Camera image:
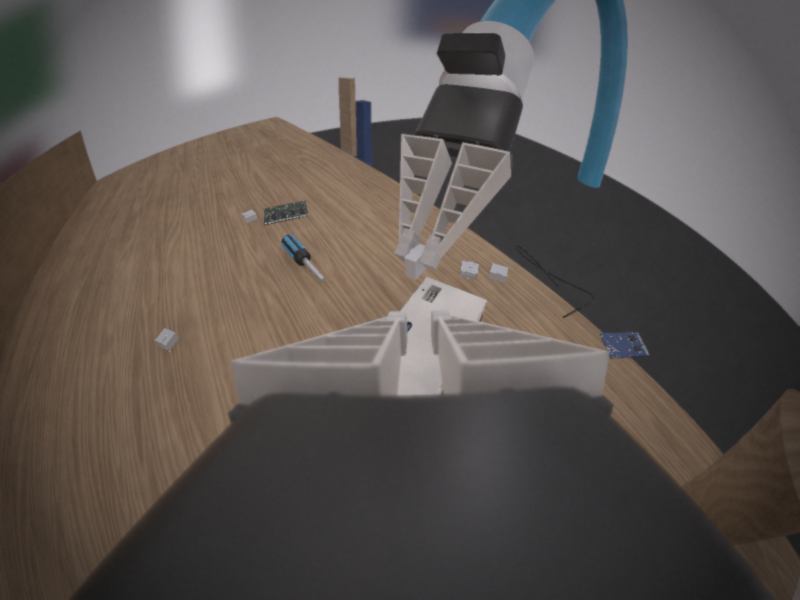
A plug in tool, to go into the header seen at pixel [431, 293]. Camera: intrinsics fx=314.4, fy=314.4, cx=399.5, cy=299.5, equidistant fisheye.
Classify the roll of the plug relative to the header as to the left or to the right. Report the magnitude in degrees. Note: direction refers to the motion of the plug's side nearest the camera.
left, 4.5°
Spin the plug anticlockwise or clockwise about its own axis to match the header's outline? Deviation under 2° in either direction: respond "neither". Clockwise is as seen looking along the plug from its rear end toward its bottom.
anticlockwise
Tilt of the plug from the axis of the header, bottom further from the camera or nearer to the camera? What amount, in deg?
further, 1.2°
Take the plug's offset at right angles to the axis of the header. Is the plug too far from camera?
Yes
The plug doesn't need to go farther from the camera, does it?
No, it doesn't.
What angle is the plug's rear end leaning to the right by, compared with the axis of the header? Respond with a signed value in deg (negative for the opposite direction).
-3.7
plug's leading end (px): (417, 271)
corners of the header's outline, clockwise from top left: (431, 284), (442, 288), (432, 303), (421, 298)
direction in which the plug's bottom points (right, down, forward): [0.04, 0.70, 0.71]
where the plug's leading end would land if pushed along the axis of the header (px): (416, 283)
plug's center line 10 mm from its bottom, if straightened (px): (418, 260)
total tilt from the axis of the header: 3.9°
